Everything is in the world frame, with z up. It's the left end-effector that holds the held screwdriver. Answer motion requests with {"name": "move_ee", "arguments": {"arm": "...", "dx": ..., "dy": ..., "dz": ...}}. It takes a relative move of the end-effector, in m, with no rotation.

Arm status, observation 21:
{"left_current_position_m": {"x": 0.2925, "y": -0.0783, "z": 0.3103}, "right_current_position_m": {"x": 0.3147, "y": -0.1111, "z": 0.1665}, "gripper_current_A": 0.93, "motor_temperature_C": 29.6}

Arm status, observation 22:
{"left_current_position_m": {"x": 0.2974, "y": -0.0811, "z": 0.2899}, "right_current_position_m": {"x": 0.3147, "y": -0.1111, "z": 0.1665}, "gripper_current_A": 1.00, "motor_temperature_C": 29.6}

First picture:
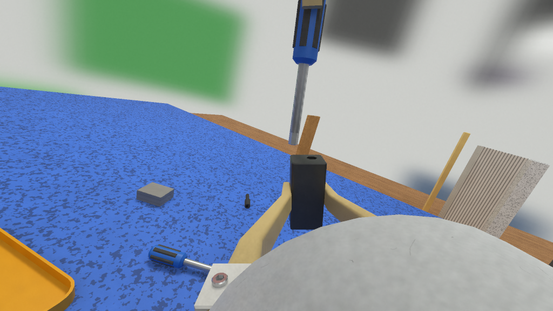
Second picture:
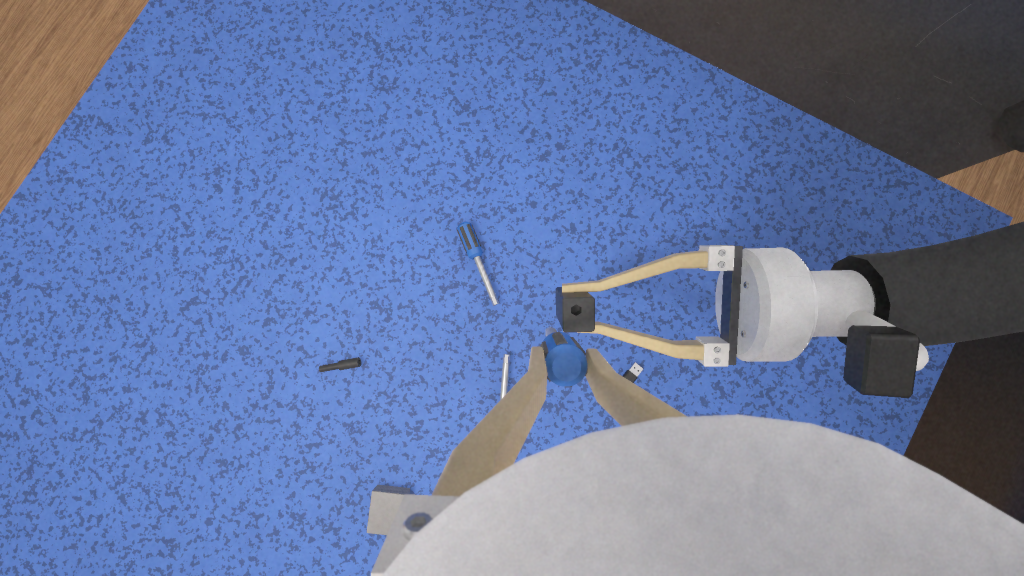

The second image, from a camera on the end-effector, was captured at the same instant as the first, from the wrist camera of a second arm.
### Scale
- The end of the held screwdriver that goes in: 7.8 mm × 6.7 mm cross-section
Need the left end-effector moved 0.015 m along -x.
{"name": "move_ee", "arguments": {"arm": "left", "dx": -0.0150, "dy": 0.0000, "dz": 0.0000}}
